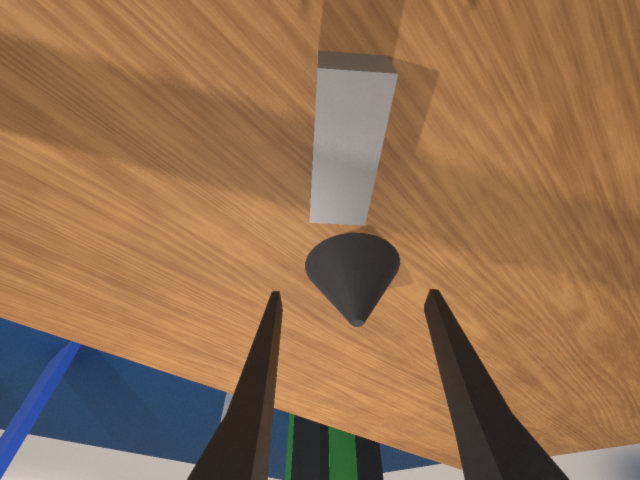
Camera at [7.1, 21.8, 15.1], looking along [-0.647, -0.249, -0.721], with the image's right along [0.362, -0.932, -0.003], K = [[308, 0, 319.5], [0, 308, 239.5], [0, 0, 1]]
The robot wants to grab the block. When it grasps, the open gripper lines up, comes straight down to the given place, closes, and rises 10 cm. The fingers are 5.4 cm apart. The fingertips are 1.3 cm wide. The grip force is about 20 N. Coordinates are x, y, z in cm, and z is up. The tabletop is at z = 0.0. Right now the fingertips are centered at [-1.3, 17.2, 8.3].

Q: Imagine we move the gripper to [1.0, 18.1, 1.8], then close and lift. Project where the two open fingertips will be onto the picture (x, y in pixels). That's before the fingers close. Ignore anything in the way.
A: [289, 154] and [404, 151]

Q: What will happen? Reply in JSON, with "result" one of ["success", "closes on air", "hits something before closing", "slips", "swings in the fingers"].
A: {"result": "success"}

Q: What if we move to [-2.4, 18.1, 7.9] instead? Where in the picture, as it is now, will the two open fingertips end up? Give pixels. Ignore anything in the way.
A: [252, 301] and [389, 300]

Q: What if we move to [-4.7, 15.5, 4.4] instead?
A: [299, 280] and [398, 279]

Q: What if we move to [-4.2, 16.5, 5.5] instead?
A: [283, 286] and [390, 285]

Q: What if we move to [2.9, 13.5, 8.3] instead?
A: [429, 250] and [604, 248]
